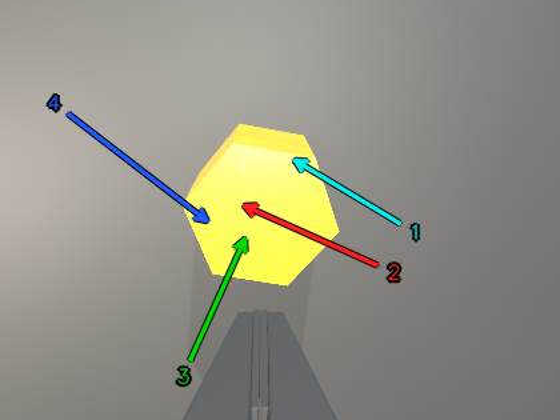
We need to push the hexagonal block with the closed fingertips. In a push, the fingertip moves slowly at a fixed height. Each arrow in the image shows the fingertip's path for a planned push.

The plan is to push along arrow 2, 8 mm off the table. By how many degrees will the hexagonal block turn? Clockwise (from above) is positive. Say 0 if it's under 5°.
31
